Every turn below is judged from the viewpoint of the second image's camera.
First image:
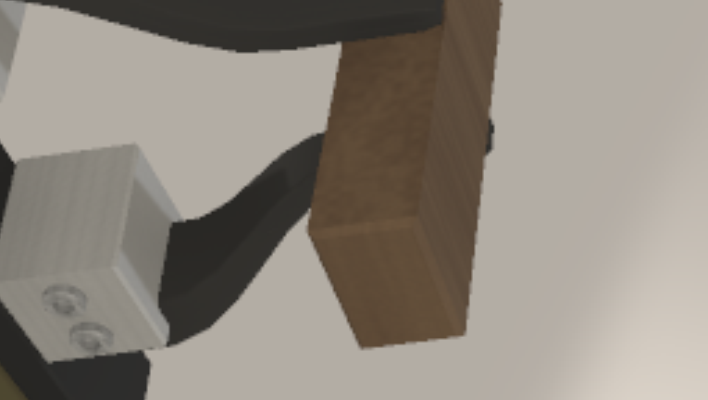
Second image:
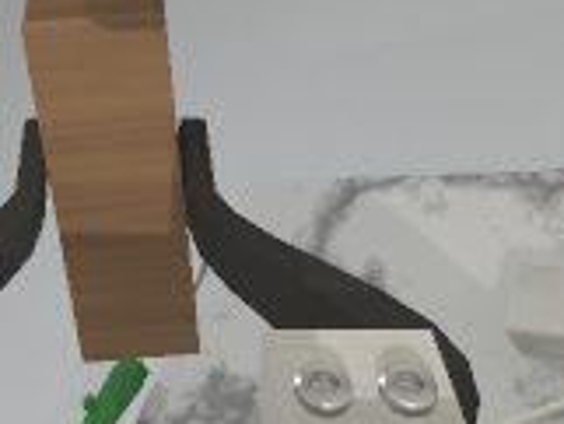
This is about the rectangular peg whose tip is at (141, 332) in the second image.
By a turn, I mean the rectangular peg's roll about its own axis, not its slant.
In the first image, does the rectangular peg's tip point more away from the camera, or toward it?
toward
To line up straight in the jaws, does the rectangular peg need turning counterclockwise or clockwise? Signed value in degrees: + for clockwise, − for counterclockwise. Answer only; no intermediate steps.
0
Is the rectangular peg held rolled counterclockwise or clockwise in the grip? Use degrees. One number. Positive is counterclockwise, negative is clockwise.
0
